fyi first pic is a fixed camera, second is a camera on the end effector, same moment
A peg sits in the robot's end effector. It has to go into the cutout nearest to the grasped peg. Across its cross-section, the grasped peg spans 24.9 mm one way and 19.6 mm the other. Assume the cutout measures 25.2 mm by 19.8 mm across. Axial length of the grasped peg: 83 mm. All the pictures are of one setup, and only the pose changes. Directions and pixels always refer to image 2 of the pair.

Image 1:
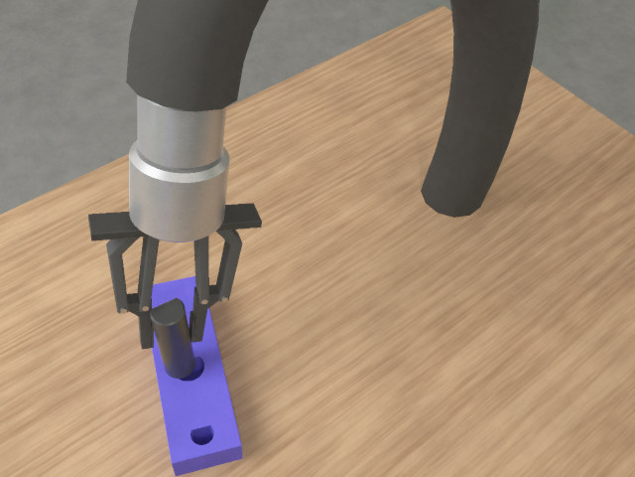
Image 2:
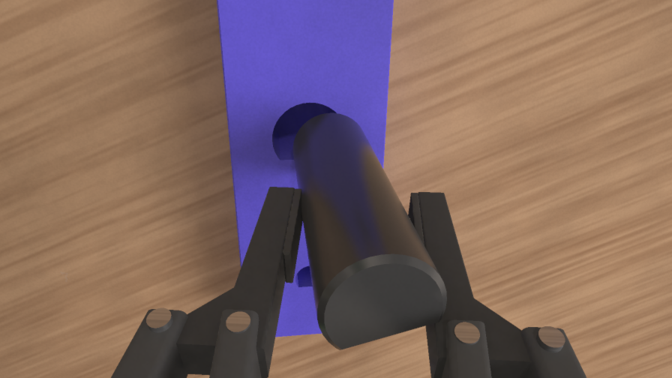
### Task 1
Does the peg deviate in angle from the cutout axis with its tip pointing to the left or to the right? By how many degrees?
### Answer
0°
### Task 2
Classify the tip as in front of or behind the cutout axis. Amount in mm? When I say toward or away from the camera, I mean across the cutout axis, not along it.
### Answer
behind, 4.2 mm

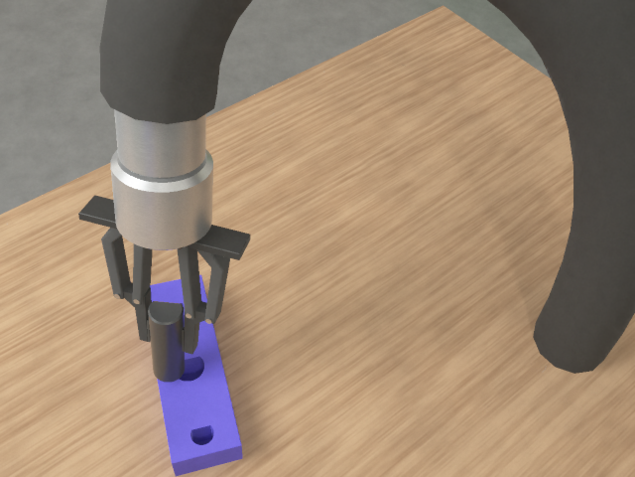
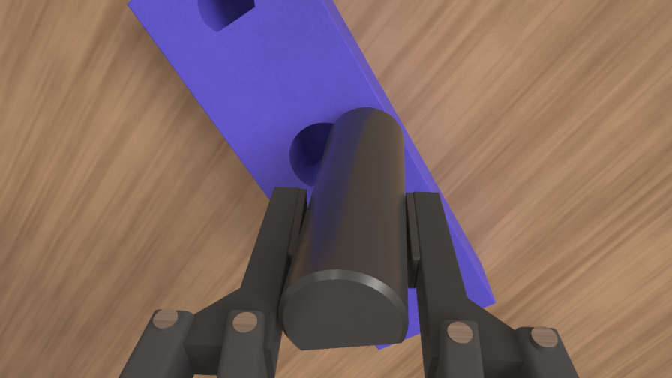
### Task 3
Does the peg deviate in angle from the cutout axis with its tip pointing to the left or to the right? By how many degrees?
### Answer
right, 3°
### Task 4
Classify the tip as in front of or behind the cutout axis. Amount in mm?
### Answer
in front, 7.9 mm
